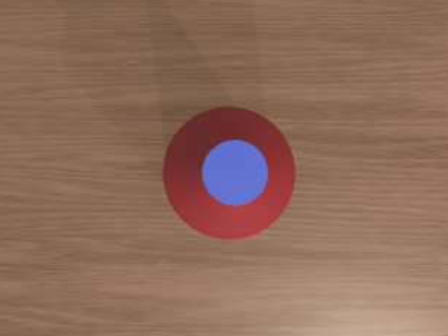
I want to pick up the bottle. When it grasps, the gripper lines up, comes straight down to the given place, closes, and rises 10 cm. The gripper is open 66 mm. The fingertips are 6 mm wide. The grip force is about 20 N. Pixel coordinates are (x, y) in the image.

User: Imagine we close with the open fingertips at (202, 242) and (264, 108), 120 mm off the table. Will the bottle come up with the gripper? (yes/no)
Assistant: yes
